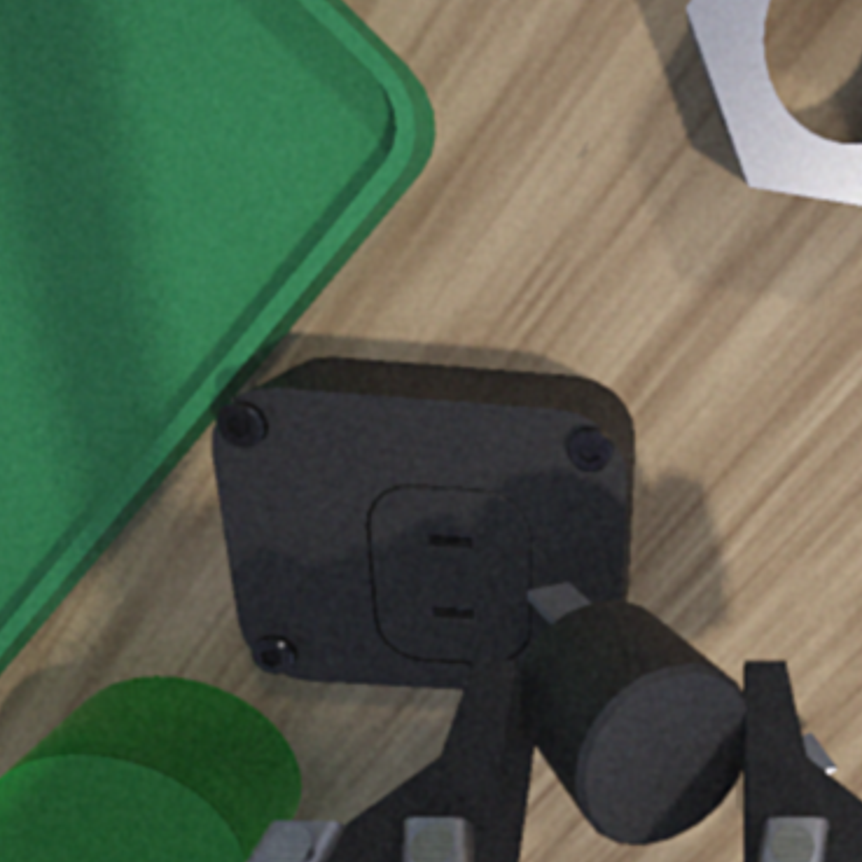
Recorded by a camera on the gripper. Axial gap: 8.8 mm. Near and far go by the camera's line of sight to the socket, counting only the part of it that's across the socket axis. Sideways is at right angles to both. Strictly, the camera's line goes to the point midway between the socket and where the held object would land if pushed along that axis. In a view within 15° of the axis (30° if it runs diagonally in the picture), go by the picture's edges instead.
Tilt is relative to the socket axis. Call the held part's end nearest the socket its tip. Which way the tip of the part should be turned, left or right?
It should be turned to the right.
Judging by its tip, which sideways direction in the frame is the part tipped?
Left
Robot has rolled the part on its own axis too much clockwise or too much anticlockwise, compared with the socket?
anticlockwise
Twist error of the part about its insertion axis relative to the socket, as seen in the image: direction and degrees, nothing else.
counterclockwise 4°
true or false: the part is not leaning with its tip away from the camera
false
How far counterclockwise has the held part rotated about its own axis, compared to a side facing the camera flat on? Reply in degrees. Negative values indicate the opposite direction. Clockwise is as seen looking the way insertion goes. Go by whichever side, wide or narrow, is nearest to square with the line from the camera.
-34
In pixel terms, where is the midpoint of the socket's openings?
(451, 579)
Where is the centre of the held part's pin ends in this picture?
(550, 628)
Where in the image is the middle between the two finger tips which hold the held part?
(635, 686)
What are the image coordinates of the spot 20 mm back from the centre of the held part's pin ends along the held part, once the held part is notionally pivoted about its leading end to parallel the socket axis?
(526, 705)
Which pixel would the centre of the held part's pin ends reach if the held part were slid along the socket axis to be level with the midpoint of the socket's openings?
(559, 601)
